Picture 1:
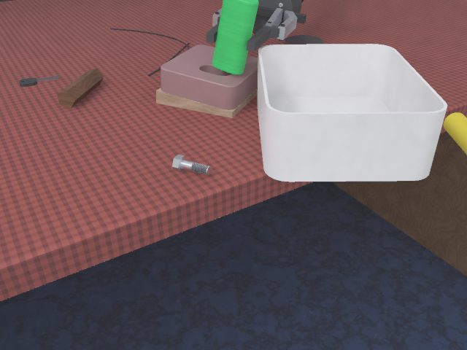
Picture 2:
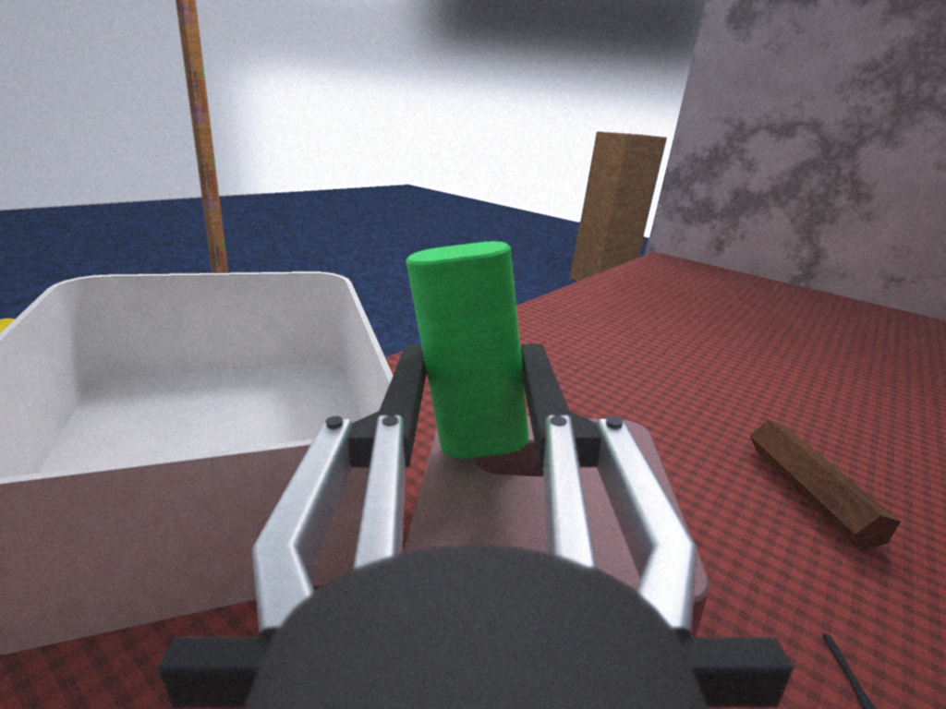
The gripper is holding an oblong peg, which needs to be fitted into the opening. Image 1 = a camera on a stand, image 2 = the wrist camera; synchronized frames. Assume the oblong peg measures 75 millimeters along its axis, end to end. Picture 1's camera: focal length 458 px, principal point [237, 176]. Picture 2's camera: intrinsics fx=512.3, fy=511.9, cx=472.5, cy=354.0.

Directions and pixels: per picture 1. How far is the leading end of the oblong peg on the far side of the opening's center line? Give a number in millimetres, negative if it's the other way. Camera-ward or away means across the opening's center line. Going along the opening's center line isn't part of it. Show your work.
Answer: Picture 1: tip at [227, 68], opening at [215, 69]
Picture 2: tip at [484, 442], opening at [521, 456]
Let g be the gap along the axis, d the offset away from picture 1's camera, and s the offset to the right in picture 1
s ≈ 12.7 mm
In picture 1 it looks 2.3 mm out along the axis: 0.93 g + 0.38 d - 0.01 s = 2.3
In picture 2 it looks 4.3 mm out along the axis: 0.8 g - 0.53 d - 0.26 s = 4.3
Solving: g = 5.2 mm, d = -6.4 mm
Answer: -6.4

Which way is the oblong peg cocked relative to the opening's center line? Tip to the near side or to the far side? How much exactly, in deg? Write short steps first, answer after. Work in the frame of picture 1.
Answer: If it were straight, the oblong peg would be seen about 68° from end-on
It's seen about 65° from end-on
Its tail end leans 68 - 65 = 3° to the near side, so its tip points to the far side
Answer: Far side, 3°

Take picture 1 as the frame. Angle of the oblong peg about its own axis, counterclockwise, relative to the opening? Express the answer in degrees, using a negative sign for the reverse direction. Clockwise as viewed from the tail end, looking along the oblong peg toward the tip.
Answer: 5

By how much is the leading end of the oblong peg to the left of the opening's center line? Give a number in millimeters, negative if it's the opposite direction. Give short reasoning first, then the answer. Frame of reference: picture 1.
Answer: Tip at [227, 68], opening at [215, 69]
Gap along the axis ≈ 5.2 mm
Pushed straight in, it lands at [227, 73]
Its miss has a component of 11.9 px right
Scale that way ≈ 0.94 px/mm
Offset = 11.9 / 0.94 = 12.7 mm
Answer: -12.7
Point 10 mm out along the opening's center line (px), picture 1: [216, 60]
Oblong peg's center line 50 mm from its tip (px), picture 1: [236, 22]
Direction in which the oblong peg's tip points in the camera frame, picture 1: [-0.19, 0.76, 0.62]
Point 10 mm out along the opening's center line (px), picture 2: [522, 435]
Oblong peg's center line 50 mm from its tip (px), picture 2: [467, 322]
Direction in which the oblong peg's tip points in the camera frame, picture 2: [0.13, 0.90, 0.41]
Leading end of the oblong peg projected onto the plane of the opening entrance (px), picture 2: [484, 453]
